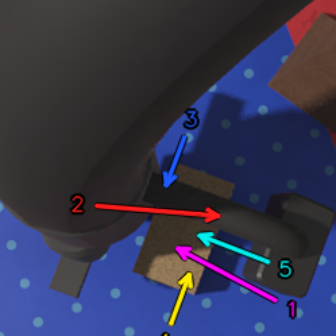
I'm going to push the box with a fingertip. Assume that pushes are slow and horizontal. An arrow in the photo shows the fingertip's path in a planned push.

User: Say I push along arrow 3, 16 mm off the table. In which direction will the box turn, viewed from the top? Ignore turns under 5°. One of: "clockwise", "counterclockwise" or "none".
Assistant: counterclockwise
